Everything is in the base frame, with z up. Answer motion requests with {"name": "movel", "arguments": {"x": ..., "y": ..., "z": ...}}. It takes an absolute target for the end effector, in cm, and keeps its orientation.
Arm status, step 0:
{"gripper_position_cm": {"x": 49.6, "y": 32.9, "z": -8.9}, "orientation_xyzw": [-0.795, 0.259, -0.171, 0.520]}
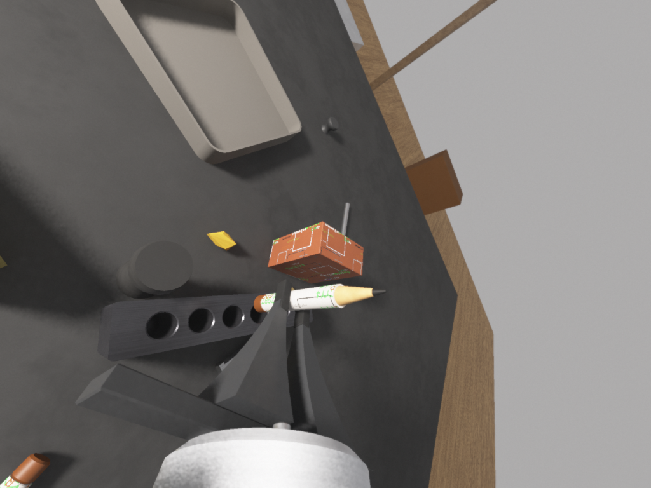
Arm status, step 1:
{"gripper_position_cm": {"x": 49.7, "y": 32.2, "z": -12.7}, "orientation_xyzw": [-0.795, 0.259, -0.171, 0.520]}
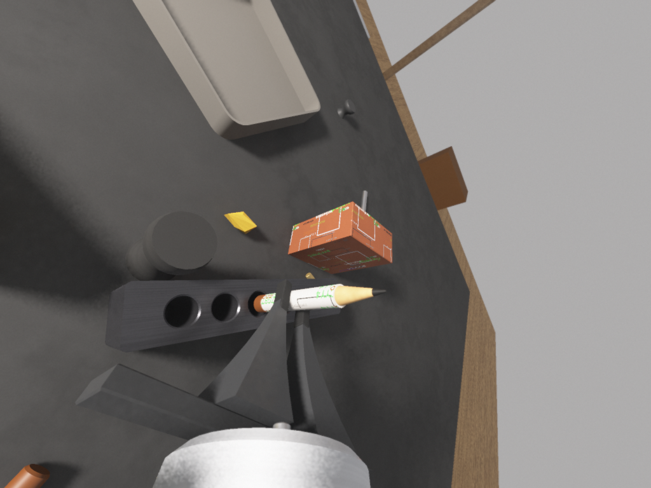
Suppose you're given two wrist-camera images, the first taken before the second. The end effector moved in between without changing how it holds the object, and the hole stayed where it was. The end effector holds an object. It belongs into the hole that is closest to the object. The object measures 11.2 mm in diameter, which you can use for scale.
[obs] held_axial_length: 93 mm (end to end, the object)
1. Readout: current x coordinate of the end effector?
49.7 cm
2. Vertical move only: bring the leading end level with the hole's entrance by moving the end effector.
{"name": "movel", "arguments": {"x": 49.7, "y": 32.2, "z": -12.9}}
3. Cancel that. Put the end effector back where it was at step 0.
{"name": "movel", "arguments": {"x": 49.6, "y": 32.9, "z": -8.9}}
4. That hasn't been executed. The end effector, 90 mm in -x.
{"name": "movel", "arguments": {"x": 40.7, "y": 32.2, "z": -12.7}}
